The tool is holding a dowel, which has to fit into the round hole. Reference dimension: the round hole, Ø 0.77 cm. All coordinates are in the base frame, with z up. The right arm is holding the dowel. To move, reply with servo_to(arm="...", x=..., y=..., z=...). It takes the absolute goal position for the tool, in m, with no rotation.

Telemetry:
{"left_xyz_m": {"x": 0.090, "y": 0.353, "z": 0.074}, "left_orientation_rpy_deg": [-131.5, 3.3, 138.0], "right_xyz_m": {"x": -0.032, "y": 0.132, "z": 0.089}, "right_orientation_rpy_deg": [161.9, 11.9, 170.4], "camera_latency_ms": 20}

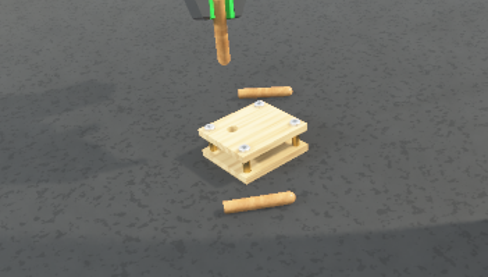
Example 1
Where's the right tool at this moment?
{"x": -0.032, "y": 0.132, "z": 0.089}
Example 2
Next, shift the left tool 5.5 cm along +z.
servo_to(arm="left", x=0.090, y=0.353, z=0.129)
